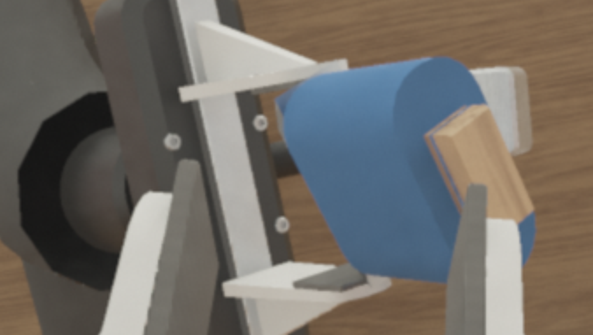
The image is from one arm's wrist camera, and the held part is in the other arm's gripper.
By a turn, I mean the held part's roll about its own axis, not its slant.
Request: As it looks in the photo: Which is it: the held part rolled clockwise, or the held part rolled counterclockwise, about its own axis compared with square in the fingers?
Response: counterclockwise

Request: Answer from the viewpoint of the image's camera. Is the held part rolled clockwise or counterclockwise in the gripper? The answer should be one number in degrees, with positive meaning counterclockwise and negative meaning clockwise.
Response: 19

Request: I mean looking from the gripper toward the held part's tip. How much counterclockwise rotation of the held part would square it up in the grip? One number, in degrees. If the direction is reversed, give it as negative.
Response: 19
